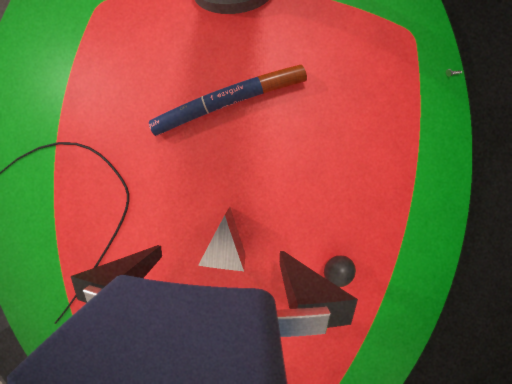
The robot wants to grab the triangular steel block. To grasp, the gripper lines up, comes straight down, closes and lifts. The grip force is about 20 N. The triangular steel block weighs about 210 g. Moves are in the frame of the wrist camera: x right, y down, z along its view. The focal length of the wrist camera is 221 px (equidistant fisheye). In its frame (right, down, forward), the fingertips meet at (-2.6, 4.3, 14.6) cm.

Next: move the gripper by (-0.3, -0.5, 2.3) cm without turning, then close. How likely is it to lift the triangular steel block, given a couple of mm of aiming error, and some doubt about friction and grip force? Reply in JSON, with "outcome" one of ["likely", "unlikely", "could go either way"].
{"outcome": "likely"}

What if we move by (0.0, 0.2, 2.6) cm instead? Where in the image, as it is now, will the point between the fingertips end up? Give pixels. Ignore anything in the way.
(223, 248)

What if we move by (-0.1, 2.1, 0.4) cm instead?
(219, 280)
